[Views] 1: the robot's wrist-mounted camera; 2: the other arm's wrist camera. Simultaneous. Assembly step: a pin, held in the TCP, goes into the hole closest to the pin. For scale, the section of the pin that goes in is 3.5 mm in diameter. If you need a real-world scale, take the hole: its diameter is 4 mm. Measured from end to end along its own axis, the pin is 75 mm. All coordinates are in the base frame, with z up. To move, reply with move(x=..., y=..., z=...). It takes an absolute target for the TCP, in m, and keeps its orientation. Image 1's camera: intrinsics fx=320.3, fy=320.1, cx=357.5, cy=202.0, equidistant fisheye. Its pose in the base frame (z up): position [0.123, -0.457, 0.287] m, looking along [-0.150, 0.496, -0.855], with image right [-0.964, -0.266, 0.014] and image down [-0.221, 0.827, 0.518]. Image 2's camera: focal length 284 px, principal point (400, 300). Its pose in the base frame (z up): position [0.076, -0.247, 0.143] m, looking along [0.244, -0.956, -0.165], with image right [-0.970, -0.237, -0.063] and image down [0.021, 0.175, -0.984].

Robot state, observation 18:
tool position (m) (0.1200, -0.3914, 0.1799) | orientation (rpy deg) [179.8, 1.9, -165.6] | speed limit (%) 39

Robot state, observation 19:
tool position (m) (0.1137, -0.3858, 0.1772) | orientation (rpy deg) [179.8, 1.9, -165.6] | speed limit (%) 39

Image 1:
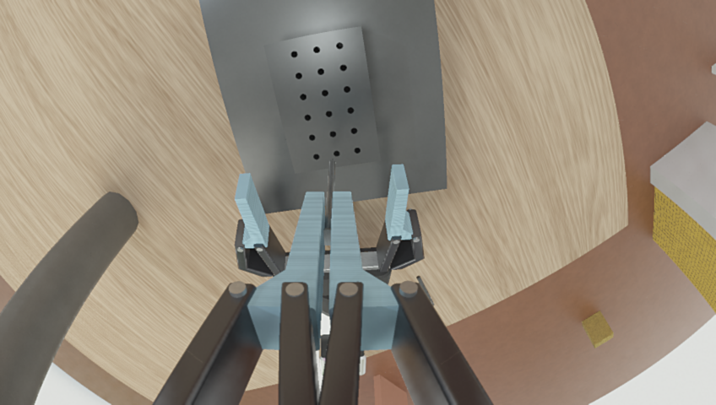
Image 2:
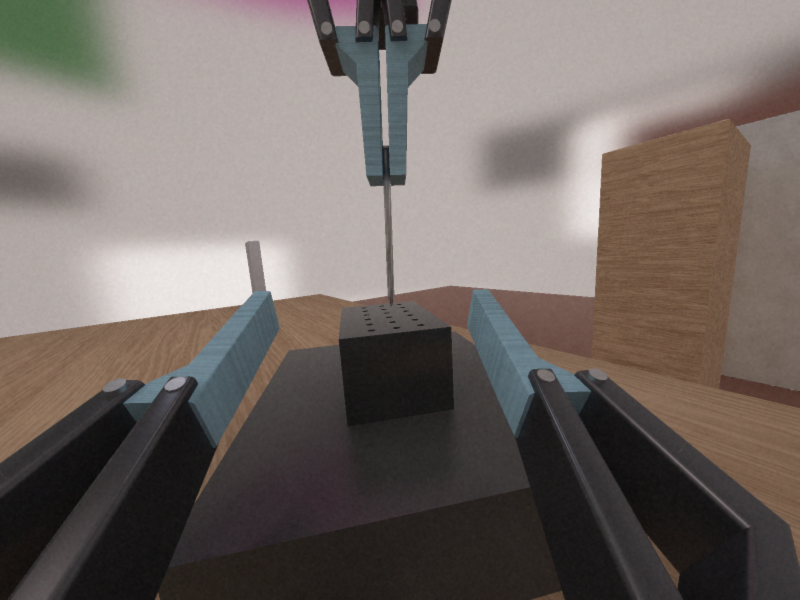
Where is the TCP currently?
(0.1137, -0.3858, 0.1772)

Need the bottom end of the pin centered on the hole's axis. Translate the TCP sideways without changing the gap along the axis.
move(x=0.1116, y=-0.3851, z=0.1772)
